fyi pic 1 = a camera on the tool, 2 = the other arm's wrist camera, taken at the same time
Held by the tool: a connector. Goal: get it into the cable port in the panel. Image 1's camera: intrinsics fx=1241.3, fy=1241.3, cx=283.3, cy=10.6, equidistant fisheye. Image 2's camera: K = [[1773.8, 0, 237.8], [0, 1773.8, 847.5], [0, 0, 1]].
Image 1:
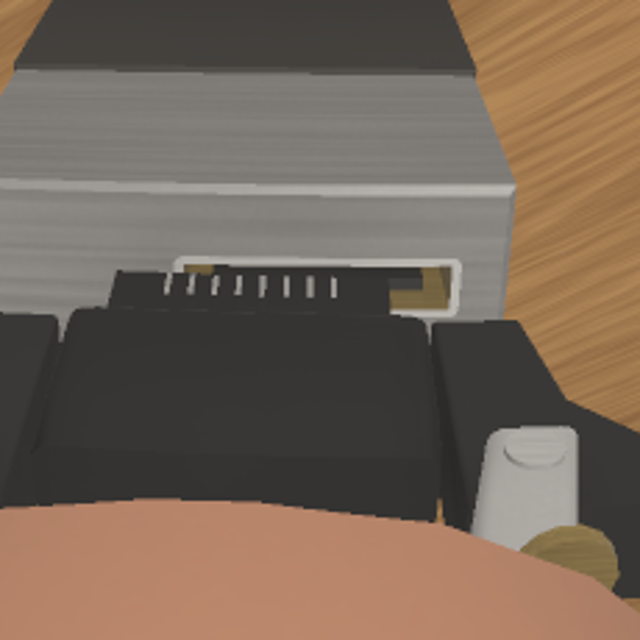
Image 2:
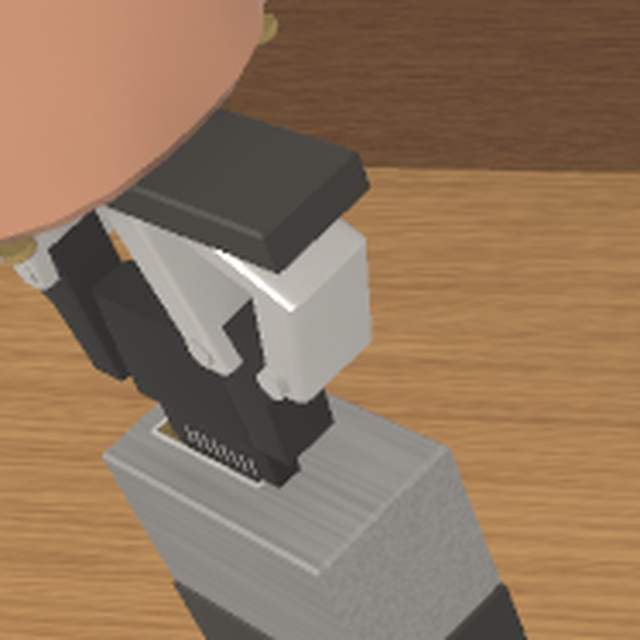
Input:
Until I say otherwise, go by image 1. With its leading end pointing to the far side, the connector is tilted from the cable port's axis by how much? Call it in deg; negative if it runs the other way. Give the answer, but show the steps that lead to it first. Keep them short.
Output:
If it were straight, the connector would be seen about 31° from end-on
It's seen about 34° from end-on
Its back end leans 34 - 31 = 3° to the far side, so its leading end points to the near side
Answer: -3

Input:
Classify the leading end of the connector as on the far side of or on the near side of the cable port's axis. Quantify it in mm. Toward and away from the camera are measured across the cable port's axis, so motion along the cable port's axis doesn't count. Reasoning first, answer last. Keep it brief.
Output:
Image 1: leading end at (251, 294), cable port at (317, 288)
Image 2: leading end at (236, 451), cable port at (217, 445)
Let g be the gap along the axis, d the offset away from image 1's camera, and s the offset to the right in image 1
s ≈ -6.6 mm
In image 1 it looks 0.4 mm out along the axis: 0.5 g + 0.86 d + 0.04 s = 0.4
In image 2 it looks -2.2 mm out along the axis: 0.79 g + 0.25 d + 0.56 s = -2.2
Solving: g = 2.0 mm, d = -0.4 mm
Answer: near side, 0.4 mm

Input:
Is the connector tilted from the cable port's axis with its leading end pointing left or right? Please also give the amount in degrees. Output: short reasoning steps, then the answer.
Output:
Leading end at (251, 294)
20 mm back along its center line: (241, 421)
If it were straight, that would be at (245, 411)
The difference has a component of 4.7 px left
At about 11.7 px/mm, that's 4.7 / 11.7 = 0.4 mm
Its back end leans asin(0.4 / 20) = 1° that way, so its leading end points right
Answer: right, 1 degree

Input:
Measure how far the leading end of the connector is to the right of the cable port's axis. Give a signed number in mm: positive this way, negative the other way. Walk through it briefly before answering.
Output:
Leading end at (251, 294), cable port at (317, 288)
Gap along the axis ≈ 2.0 mm
Pushed straight in, it lands at (252, 283)
Its miss has a component of 65.2 px left
Scale that way ≈ 9.92 px/mm
Offset = 65.2 / 9.92 = 6.6 mm
Answer: -6.6

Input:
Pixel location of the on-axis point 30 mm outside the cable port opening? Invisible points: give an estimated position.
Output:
(325, 473)

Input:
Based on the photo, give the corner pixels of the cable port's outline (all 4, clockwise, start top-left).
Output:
(183, 263), (452, 266), (449, 309), (184, 307)

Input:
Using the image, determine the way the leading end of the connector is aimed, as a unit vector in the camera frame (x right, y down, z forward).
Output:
[0.02, -0.35, 0.94]

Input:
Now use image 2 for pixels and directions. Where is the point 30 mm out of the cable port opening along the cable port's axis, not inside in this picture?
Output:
(142, 303)

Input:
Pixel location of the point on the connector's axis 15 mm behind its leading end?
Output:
(205, 379)

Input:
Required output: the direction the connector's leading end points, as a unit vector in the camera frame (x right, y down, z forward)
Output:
[0.31, 0.57, 0.76]

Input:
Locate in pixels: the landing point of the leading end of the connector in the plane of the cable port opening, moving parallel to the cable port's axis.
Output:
(240, 460)
